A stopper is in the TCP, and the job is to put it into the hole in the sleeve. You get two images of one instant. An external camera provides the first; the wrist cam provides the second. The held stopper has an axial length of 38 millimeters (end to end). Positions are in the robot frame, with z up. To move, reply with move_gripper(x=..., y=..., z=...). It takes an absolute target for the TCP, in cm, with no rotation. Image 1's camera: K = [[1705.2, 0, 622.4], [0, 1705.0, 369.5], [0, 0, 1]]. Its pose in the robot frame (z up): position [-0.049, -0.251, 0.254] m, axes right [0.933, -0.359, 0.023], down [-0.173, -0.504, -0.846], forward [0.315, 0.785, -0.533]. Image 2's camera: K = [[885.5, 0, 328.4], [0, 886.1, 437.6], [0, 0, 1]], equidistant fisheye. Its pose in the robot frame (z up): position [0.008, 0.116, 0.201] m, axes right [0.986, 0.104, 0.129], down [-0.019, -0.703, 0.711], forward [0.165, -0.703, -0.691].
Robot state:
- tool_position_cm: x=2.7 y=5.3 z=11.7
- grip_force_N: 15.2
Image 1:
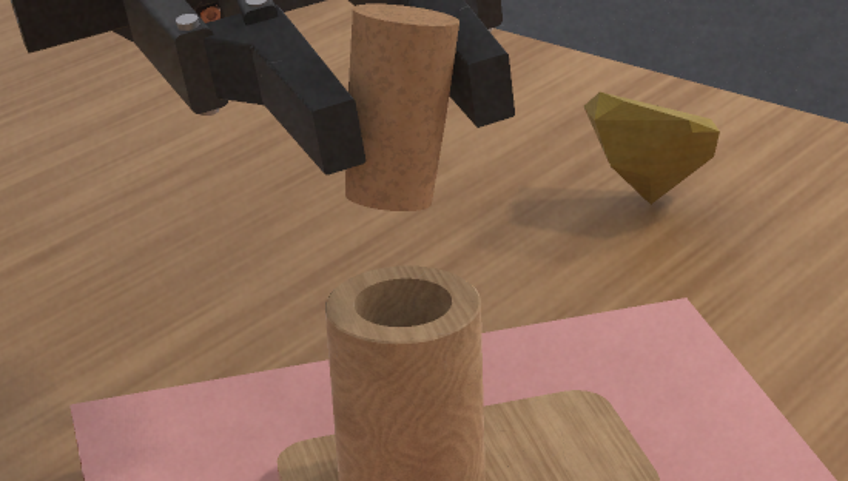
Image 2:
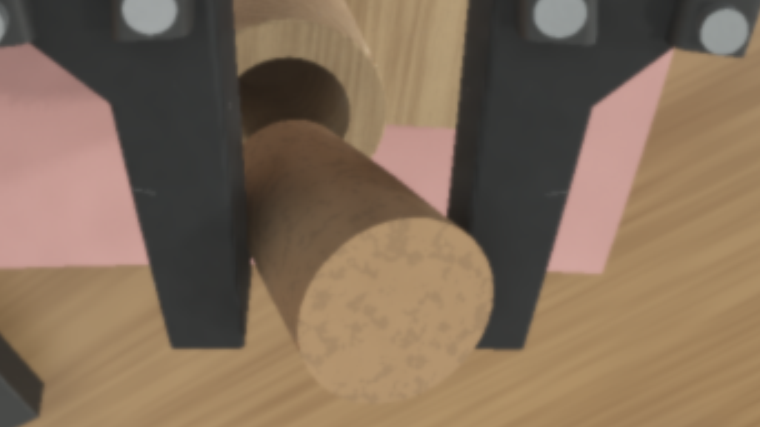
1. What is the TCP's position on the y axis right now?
5.3 cm
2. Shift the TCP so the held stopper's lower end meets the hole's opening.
move_gripper(x=2.9, y=5.2, z=9.3)
